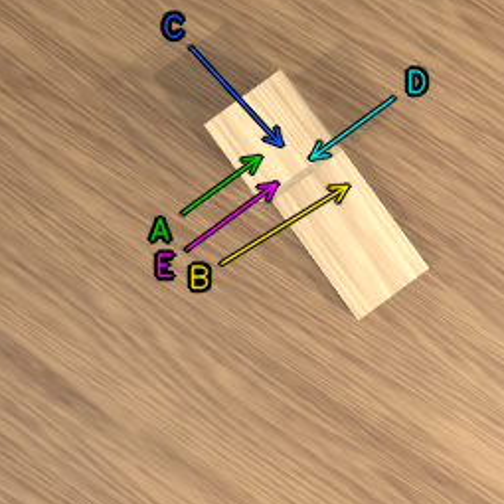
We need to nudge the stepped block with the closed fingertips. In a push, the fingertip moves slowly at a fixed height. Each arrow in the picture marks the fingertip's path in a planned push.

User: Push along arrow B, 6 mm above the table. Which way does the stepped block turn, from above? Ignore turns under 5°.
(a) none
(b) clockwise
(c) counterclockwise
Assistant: c
